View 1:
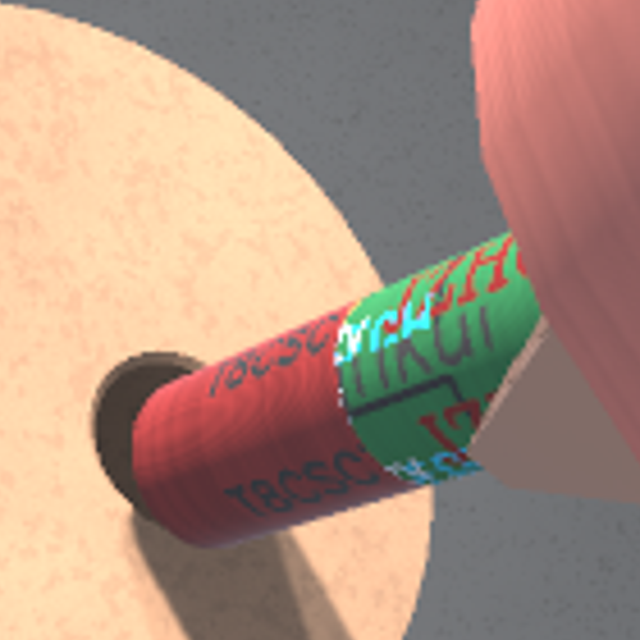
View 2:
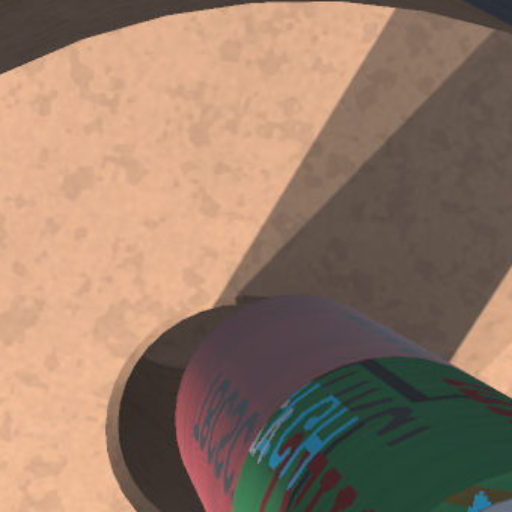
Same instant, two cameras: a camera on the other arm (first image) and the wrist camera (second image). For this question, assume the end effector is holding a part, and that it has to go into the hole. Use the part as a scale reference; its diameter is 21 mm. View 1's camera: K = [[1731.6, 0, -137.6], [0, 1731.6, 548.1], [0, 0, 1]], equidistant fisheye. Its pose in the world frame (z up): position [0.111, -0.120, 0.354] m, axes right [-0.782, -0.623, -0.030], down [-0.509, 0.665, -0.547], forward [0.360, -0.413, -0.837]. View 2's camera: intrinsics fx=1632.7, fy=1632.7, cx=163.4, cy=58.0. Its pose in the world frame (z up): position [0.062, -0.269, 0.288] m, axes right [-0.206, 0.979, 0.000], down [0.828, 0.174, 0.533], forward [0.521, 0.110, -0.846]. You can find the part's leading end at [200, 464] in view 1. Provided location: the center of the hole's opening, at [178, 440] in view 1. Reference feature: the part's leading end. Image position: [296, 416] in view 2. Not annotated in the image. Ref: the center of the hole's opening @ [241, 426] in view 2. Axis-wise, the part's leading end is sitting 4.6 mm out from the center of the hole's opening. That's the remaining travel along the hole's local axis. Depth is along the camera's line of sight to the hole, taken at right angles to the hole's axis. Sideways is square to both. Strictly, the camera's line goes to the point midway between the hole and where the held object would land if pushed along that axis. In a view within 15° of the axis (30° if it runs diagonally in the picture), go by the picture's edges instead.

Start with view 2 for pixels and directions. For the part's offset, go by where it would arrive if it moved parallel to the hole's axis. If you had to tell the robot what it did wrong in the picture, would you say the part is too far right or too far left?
I'd say it's too far right.

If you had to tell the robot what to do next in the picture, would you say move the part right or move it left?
I'd say move it left.
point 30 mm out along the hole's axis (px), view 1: [296, 341]
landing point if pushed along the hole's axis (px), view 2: [287, 396]

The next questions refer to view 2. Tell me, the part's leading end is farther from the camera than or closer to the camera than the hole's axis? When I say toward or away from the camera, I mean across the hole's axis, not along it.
closer

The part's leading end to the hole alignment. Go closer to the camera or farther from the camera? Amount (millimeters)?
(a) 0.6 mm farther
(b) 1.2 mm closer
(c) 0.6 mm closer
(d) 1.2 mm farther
d

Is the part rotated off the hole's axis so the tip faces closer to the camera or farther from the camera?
farther

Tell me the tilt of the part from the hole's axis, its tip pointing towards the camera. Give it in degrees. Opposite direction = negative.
-11.0
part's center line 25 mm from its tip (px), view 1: [335, 414]

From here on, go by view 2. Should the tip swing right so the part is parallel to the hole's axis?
yes
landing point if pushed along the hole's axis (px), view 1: [184, 477]
